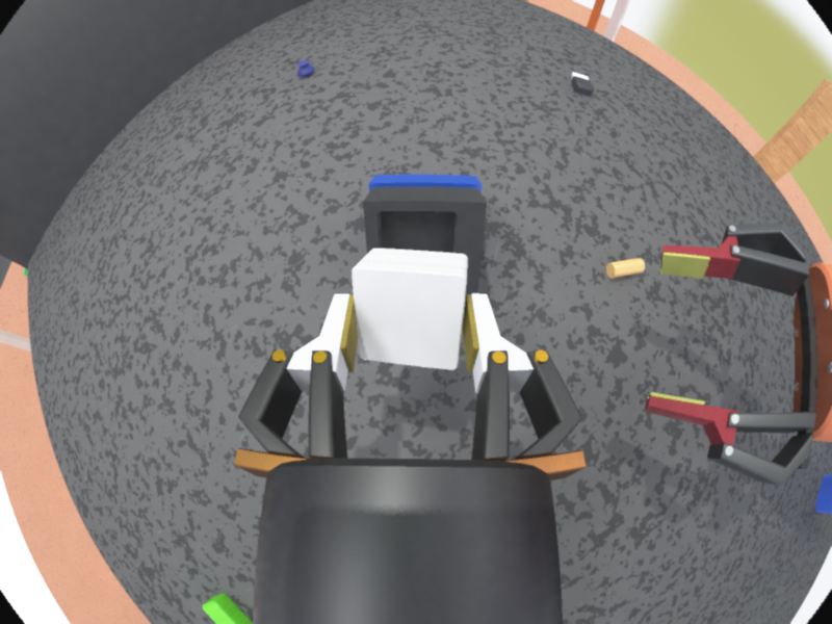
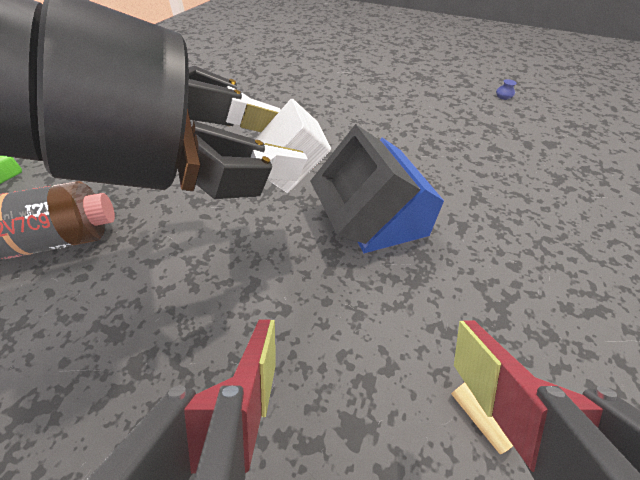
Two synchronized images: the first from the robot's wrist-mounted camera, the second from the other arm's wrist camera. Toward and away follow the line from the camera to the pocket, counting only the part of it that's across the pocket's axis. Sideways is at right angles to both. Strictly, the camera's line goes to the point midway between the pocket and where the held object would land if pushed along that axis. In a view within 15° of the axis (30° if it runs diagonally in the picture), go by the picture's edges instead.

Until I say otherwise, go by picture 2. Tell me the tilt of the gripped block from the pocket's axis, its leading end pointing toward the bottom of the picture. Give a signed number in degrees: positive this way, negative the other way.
10

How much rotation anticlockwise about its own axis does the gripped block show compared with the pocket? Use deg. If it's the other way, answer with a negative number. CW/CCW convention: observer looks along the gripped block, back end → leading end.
0

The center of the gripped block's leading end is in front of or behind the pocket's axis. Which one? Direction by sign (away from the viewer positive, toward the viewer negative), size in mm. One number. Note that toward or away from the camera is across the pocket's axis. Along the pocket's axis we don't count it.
0
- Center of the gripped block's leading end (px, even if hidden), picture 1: (417, 295)
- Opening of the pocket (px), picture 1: (417, 247)
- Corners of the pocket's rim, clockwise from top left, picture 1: (376, 211), (457, 211), (453, 281), (381, 280)
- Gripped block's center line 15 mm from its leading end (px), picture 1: (411, 310)
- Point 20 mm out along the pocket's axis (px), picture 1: (415, 263)
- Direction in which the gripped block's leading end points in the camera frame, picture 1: [0.17, -0.46, 0.87]
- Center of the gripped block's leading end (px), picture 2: (302, 156)
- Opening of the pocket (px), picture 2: (347, 171)
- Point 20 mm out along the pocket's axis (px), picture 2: (328, 162)
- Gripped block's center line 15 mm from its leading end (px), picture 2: (286, 143)
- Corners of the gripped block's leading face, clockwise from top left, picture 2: (316, 121), (331, 150), (287, 193), (279, 161)
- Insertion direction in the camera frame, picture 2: [0.73, 0.22, 0.65]
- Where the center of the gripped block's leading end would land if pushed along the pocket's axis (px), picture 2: (344, 177)
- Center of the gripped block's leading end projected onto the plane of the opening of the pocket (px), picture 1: (419, 254)

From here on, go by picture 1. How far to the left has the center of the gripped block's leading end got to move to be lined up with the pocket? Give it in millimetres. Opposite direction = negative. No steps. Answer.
2

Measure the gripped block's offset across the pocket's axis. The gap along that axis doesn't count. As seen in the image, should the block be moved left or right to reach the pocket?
Left

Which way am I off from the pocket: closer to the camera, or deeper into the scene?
Deeper into the scene.

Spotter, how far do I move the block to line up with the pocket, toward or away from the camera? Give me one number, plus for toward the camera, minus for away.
+4 mm

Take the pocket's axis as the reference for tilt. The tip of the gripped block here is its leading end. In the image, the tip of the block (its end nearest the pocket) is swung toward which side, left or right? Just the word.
right

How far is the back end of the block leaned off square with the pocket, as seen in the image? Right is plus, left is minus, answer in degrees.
-8°
